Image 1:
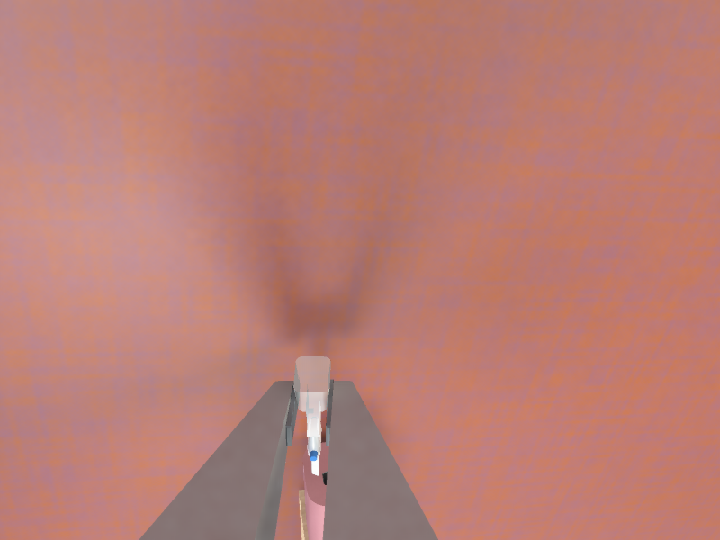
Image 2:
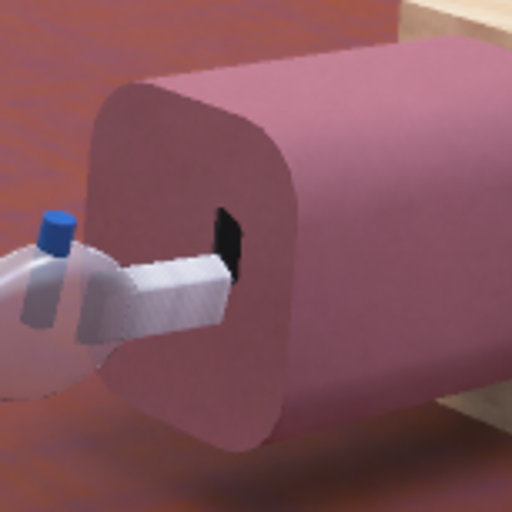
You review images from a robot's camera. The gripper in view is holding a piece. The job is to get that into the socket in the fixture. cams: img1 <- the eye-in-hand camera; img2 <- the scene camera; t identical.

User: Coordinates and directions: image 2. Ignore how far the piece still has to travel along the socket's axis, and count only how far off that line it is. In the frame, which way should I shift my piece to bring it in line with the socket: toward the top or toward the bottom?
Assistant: top
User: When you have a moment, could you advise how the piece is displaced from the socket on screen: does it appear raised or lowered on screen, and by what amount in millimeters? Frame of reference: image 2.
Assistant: Lowered, 3 mm
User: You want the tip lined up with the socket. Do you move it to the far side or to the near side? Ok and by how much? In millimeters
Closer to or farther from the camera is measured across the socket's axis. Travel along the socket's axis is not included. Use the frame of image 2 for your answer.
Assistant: far side, 3 mm
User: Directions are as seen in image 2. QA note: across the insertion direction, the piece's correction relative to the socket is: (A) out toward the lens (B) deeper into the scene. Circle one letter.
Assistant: B
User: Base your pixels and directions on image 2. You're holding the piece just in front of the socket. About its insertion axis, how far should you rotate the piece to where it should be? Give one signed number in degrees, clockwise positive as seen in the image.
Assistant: -10°
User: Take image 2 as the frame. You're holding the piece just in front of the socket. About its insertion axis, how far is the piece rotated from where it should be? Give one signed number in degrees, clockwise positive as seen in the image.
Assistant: +10°
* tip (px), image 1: (315, 468)
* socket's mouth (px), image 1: (327, 478)
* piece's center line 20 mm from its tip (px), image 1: (314, 431)
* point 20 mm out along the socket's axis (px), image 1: (326, 439)
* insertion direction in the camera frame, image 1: [-0.02, 0.81, 0.59]
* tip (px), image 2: (217, 293)
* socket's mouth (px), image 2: (226, 250)
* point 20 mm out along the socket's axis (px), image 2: (14, 293)
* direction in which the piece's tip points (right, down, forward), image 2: [0.72, -0.01, 0.69]
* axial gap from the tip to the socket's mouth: 4 mm
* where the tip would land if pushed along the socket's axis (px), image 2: (258, 284)
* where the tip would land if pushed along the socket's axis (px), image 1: (315, 476)
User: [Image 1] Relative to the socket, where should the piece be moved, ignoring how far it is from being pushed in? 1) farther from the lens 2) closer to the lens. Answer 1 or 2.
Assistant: 2
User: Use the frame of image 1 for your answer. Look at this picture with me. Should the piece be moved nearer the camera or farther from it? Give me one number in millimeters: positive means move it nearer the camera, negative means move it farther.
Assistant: +1 mm
